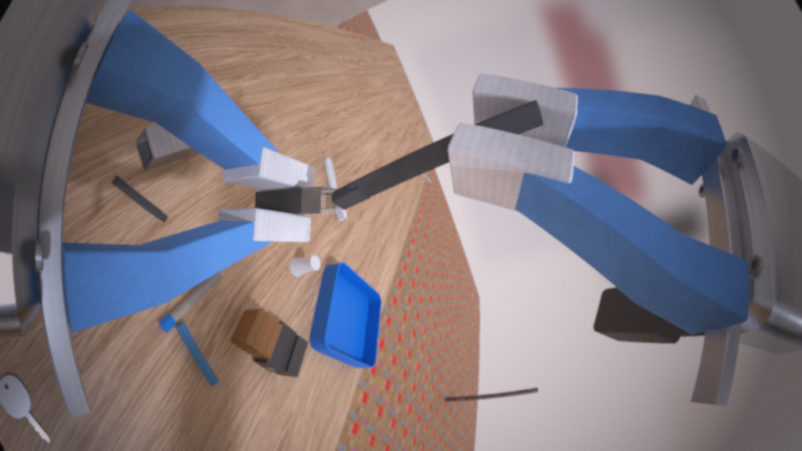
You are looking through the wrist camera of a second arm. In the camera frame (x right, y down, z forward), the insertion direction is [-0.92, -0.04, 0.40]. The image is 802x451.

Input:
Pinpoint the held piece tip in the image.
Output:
[338, 201]

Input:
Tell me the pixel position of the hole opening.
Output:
[332, 200]

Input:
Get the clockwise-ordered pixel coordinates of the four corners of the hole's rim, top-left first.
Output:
[325, 192], [338, 194], [338, 208], [325, 208]

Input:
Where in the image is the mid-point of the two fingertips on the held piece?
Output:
[467, 131]

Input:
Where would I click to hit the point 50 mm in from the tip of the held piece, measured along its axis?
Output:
[492, 131]

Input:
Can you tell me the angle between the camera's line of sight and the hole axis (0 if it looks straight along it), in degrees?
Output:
52 degrees

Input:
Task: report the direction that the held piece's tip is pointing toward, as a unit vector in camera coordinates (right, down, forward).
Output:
[-0.85, 0.31, 0.42]

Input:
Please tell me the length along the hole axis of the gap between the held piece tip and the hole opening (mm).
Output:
1.2 mm

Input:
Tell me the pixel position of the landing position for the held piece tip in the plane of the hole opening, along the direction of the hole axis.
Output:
[335, 201]

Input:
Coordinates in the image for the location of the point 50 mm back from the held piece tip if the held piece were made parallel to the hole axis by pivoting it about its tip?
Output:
[506, 201]

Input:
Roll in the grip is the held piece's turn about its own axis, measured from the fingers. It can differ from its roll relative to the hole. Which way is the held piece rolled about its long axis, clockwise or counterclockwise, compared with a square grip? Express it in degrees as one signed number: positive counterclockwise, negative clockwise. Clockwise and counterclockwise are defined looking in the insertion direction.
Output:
5

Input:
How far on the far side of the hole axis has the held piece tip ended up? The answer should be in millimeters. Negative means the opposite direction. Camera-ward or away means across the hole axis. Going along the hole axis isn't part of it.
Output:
1.4

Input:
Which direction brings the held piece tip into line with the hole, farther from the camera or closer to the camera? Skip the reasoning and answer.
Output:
closer

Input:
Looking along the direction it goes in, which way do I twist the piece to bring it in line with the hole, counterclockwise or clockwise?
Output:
Twist it 27° counterclockwise.

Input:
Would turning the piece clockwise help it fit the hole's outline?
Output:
No.
